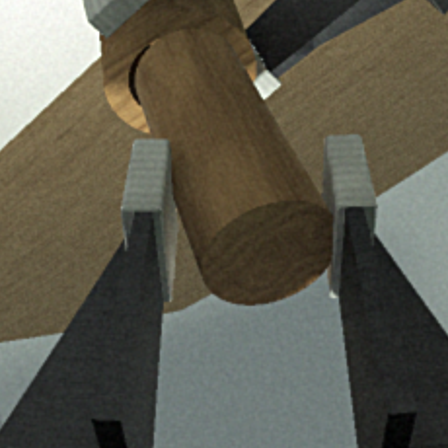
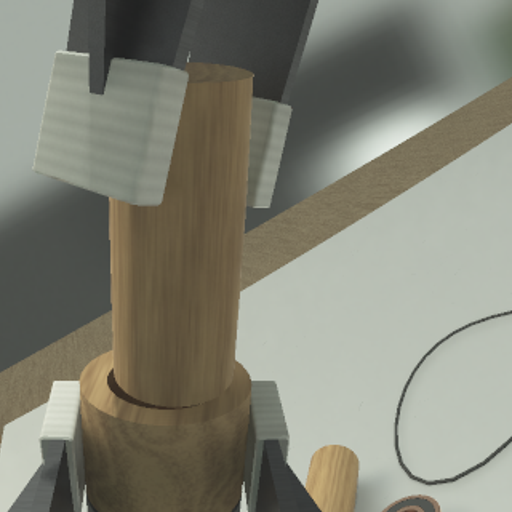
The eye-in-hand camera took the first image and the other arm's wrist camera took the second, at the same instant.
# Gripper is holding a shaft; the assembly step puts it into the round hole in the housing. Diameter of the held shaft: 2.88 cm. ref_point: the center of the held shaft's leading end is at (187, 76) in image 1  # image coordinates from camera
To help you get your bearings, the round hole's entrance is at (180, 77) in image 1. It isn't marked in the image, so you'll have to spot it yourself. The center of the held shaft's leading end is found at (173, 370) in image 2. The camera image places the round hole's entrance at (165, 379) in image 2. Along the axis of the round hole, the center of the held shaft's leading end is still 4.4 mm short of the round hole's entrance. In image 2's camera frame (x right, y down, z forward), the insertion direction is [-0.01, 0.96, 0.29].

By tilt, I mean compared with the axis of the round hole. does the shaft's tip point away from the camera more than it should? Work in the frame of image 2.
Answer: yes
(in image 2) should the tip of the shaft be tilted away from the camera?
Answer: no
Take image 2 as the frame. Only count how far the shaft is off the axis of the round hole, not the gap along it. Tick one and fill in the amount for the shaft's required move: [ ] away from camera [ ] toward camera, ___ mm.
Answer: Away from camera, 3.4 mm
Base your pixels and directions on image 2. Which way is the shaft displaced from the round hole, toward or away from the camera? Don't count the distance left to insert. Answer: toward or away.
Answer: toward
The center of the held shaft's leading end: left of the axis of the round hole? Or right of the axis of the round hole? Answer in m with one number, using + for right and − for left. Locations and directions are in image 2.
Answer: 0.0019
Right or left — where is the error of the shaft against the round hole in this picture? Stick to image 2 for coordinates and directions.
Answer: Right
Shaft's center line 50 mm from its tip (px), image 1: (241, 192)
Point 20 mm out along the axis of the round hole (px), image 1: (191, 123)
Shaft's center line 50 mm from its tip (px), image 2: (178, 169)
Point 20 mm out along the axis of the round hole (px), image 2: (166, 304)
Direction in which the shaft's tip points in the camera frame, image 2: [-0.01, 0.92, 0.40]
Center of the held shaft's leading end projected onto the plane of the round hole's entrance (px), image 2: (173, 385)
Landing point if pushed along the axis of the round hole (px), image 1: (185, 66)
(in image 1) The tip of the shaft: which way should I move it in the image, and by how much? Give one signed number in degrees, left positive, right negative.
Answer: -6°
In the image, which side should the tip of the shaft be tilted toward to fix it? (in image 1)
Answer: Right
